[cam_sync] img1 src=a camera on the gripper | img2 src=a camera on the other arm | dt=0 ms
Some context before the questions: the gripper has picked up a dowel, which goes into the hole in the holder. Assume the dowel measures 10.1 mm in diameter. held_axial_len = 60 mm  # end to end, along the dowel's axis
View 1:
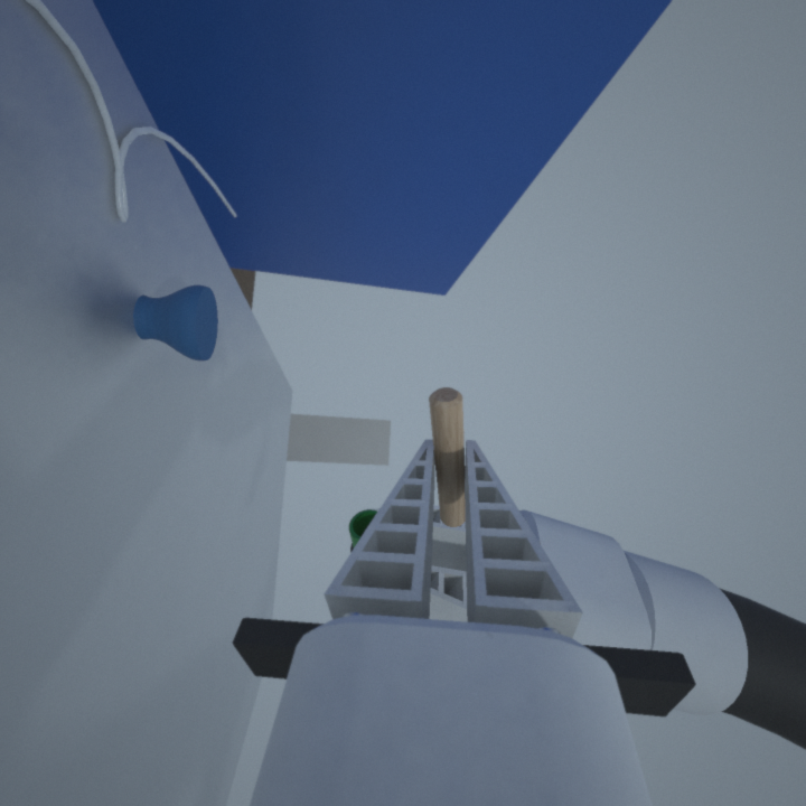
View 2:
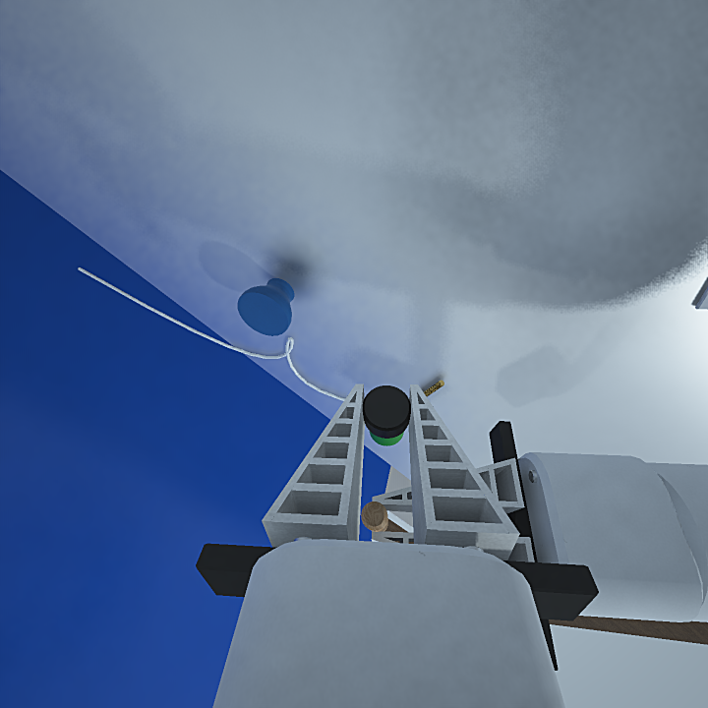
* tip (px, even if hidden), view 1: (453, 518)
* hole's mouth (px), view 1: (367, 524)
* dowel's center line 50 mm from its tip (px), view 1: (447, 420)
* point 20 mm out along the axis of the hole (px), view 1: (360, 490)
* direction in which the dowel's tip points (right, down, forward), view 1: [0.12, 0.79, 0.61]
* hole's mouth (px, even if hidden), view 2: (386, 429)
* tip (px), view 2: (374, 515)
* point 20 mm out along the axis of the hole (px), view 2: (386, 443)
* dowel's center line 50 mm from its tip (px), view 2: (377, 521)
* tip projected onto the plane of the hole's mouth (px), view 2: (374, 515)
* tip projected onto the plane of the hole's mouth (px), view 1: (453, 518)

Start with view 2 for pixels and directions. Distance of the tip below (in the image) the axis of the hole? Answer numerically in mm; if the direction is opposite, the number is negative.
33

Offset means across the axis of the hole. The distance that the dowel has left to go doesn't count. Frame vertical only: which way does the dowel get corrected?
Toward the top

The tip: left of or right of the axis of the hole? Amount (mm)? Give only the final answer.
left, 6 mm

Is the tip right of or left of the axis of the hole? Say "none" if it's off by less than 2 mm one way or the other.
left

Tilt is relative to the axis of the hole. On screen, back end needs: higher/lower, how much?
Lower, 2.9°
